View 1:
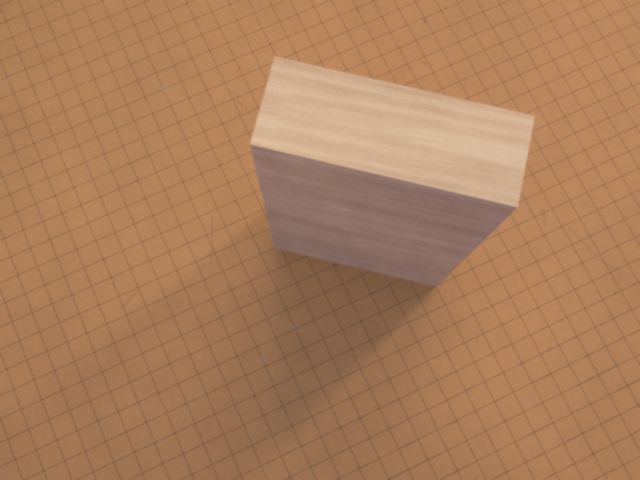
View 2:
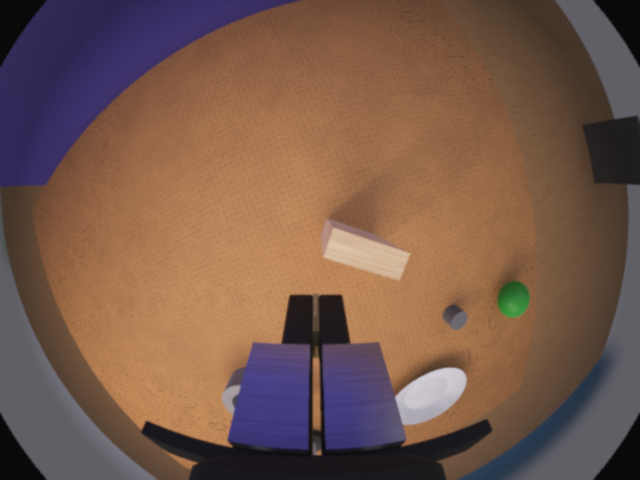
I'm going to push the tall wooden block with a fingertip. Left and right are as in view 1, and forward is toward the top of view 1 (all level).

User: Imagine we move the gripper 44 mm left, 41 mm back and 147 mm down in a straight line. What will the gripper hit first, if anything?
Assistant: The tall wooden block
